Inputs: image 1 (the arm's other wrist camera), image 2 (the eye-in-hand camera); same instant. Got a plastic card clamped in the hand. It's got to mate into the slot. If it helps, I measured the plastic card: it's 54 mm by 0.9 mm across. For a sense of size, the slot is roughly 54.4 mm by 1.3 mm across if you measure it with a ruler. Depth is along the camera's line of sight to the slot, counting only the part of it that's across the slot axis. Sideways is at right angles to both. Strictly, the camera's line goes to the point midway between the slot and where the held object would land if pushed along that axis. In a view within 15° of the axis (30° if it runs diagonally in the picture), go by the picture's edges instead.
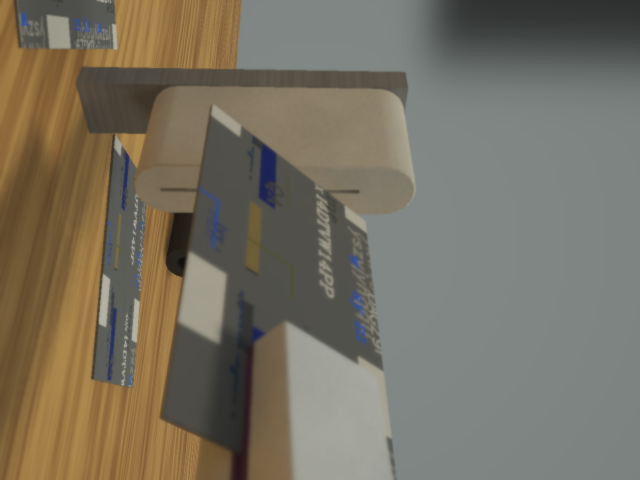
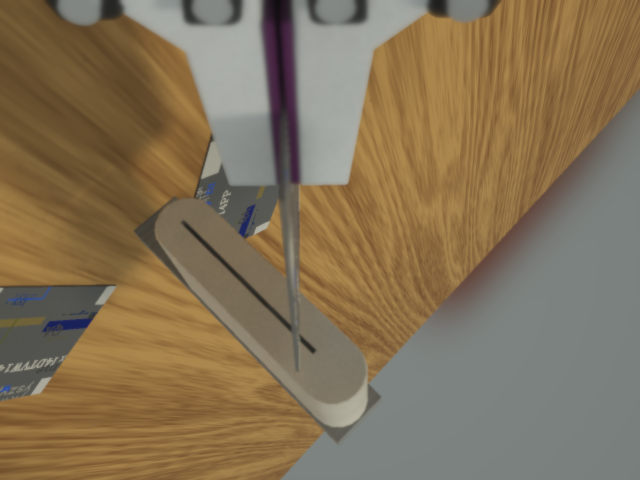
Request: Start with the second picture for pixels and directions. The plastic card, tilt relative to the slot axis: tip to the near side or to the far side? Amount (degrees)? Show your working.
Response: If it were straight, the plastic card would be seen about 22° from end-on
It's seen about 24° from end-on
Its tail end leans 24 - 22 = 2° to the far side, so its tip points to the near side
=> Near side, 2°

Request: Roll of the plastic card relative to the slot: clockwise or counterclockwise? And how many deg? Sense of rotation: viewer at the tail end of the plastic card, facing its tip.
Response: Clockwise, 44°

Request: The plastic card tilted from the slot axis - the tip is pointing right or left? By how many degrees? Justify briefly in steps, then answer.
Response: Tip at (297,272)
30 mm back along its center line: (294,220)
If it were straight, that would be at (285,225)
The difference has a component of 10.4 px right
At about 4.39 px/mm, that's 10.4 / 4.39 = 2.4 mm
Its tail end leans asin(2.4 / 30) = 5° that way, so its tip points left
=> Left, 5°

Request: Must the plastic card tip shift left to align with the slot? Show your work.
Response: Tip at (297,272), slot at (245,283)
Gap along the axis ≈ 3.4 mm
Pushed straight in, it lands at (298,277)
Its miss has a component of 52.6 px right
Scale that way ≈ 3.69 px/mm
Offset = 52.6 / 3.69 = 14.3 mm
=> Yes
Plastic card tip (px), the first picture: (293,167)
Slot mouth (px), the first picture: (260,190)
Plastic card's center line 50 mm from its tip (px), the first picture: (294,314)
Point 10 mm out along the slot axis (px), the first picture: (258,216)
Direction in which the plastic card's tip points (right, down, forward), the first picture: [-0.03, -0.68, 0.73]
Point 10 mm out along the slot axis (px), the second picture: (238,270)
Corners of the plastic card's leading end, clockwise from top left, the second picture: (296,190), (299,190), (299,366), (295,366)
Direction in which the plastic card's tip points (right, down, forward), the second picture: [-0.01, 0.44, 0.90]
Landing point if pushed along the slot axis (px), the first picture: (294,159)

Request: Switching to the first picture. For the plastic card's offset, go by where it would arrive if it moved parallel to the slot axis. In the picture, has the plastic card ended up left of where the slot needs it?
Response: No
